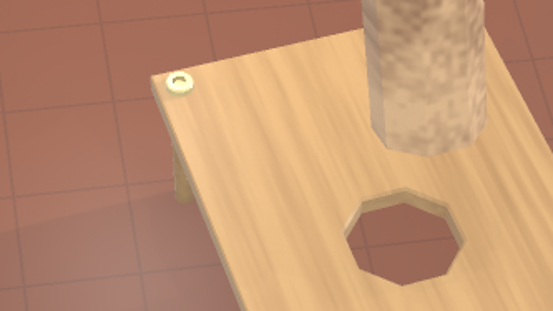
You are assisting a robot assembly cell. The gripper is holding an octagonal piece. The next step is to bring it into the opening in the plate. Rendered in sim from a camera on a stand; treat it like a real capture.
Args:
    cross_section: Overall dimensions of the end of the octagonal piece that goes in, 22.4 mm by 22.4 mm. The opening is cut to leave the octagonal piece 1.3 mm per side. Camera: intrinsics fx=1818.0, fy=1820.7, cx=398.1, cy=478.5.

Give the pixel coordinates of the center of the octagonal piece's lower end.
(429, 125)

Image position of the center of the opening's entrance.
(403, 235)

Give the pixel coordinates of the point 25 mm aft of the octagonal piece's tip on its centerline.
(423, 17)

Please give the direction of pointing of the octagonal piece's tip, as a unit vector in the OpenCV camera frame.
[0.06, 0.74, 0.67]

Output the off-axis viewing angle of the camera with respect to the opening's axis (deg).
39°

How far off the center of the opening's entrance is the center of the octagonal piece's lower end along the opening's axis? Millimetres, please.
32.1 mm

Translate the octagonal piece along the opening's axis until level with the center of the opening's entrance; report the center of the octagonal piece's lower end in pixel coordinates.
(417, 223)

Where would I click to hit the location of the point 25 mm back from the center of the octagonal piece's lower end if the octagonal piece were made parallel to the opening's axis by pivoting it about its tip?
(439, 39)

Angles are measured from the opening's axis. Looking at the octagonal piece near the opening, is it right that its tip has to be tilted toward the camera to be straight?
No

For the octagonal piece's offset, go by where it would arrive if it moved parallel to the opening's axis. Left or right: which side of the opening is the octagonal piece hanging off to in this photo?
right

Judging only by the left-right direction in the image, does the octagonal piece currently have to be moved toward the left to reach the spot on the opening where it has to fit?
Yes

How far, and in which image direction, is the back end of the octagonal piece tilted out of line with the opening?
9° to the left

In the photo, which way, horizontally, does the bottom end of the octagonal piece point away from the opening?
Right

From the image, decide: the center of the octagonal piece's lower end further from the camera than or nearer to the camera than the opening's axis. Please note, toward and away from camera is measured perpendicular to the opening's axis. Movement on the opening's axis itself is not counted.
Further
